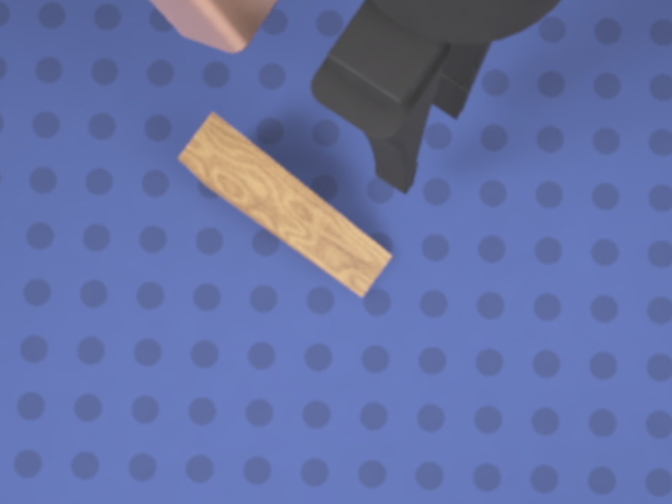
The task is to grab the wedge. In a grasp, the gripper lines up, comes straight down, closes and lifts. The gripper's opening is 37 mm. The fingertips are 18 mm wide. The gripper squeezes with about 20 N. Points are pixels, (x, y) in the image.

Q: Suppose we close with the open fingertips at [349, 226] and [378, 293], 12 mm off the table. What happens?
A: A finger hits the wedge on the way in.
